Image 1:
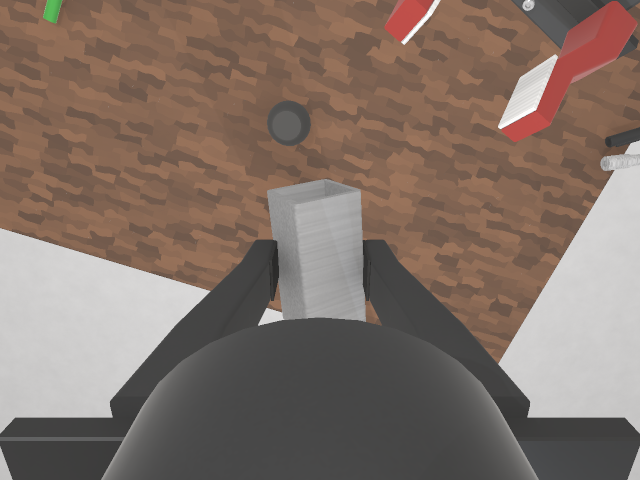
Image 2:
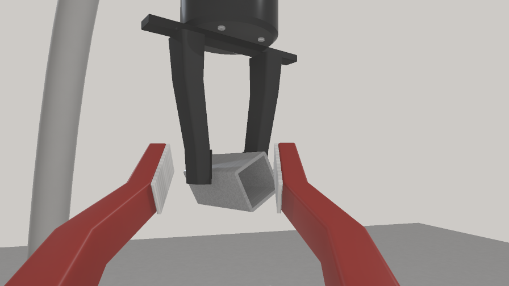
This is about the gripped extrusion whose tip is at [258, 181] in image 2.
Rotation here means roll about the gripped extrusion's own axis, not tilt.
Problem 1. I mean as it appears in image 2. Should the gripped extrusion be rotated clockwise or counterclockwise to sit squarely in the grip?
clockwise

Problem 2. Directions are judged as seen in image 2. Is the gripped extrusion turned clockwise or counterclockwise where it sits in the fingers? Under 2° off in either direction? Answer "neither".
counterclockwise

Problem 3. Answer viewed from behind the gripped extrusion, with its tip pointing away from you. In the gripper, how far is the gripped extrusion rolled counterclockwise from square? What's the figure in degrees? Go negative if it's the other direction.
-28

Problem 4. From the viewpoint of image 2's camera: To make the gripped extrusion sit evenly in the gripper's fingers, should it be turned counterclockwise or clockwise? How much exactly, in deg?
clockwise, 28°
